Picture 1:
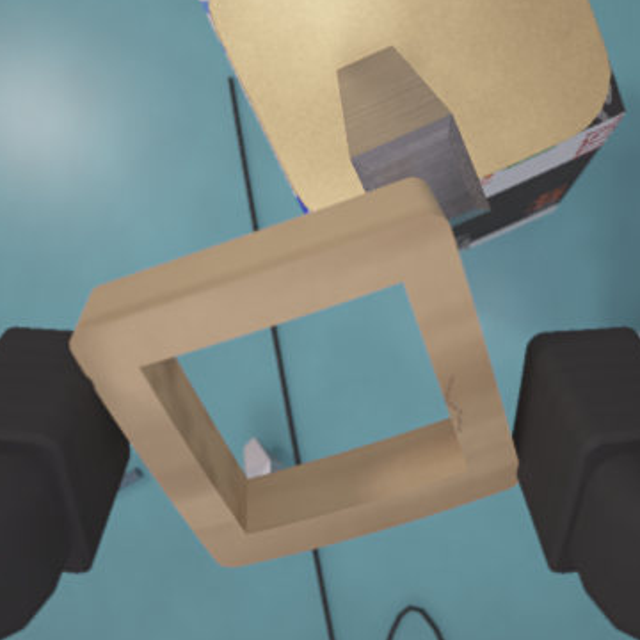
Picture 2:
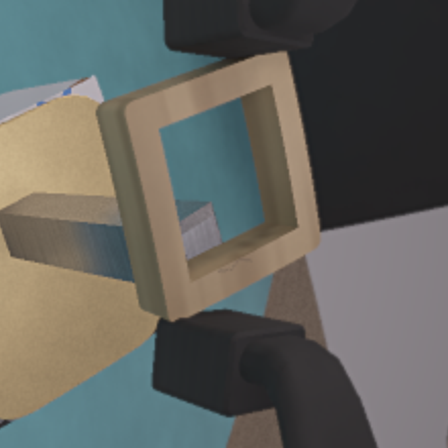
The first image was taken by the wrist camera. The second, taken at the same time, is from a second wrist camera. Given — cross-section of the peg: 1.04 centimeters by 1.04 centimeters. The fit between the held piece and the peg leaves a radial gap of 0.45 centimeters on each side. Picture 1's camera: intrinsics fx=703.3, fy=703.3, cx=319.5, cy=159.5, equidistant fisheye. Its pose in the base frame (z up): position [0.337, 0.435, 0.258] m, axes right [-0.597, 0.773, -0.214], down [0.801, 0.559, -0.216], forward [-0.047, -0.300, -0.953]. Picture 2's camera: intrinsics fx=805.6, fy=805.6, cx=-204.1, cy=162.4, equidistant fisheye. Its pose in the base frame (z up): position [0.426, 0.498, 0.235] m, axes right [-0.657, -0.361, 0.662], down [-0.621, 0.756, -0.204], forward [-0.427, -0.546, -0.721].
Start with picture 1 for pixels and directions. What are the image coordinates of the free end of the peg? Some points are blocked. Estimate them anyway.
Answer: (424, 189)

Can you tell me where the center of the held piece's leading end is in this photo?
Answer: (310, 372)

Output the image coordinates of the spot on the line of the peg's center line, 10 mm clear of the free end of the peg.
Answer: (442, 229)

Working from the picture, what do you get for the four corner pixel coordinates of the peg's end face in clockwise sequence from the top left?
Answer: (371, 170), (446, 137), (475, 208), (402, 240)

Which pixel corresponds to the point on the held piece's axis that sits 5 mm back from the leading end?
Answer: (313, 411)

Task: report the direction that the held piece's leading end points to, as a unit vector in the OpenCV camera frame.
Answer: [-0.06, -0.34, 0.94]

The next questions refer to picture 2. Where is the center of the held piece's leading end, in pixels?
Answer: (201, 177)

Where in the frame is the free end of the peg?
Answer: (203, 247)

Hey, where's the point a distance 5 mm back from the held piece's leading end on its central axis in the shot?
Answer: (224, 180)

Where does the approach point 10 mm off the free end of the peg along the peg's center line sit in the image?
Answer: (249, 253)

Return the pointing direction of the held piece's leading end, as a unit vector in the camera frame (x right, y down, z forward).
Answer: [-0.17, -0.05, 0.98]

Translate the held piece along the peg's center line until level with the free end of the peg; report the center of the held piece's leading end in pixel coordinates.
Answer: (146, 176)

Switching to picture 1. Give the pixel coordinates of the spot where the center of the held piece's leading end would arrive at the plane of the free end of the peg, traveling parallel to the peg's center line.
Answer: (312, 306)

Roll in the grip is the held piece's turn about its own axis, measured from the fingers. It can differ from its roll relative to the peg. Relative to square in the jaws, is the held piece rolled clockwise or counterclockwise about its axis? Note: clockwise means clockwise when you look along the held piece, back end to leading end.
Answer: Counterclockwise

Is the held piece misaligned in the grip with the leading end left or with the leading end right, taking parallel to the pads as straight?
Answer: Left

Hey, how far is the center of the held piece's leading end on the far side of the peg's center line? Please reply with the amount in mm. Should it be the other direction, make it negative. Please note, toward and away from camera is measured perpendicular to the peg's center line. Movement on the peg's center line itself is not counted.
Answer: +10.1

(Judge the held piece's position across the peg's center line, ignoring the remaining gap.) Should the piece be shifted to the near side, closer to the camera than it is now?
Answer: Yes

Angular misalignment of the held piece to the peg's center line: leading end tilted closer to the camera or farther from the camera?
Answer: Closer

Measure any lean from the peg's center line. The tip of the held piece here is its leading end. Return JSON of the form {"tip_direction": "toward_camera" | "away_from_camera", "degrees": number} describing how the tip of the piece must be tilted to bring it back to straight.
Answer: {"tip_direction": "away_from_camera", "degrees": 4}

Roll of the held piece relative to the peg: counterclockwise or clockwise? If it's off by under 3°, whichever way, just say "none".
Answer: Clockwise

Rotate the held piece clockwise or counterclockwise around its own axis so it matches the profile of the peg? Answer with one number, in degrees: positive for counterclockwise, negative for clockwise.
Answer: +5

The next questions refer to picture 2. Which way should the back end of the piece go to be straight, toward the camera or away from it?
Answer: Away from the camera, by 4°.

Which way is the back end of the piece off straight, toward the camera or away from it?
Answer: Toward the camera, by 4°.

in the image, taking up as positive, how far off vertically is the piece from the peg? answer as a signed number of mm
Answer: +9.8 mm
